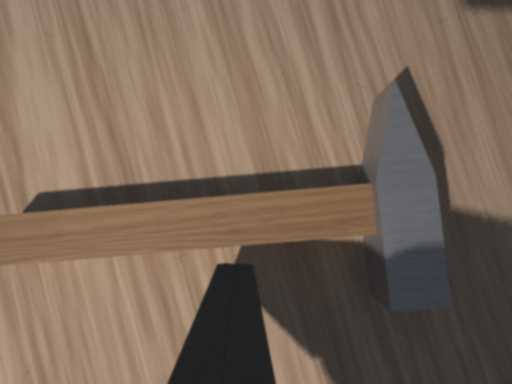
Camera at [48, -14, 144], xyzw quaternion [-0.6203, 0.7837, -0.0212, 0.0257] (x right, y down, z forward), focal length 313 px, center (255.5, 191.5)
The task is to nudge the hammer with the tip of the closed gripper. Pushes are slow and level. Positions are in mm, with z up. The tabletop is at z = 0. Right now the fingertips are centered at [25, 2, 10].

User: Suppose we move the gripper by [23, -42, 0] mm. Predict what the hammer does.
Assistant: It slides, and turns clockwise by about 30° (seen from above).
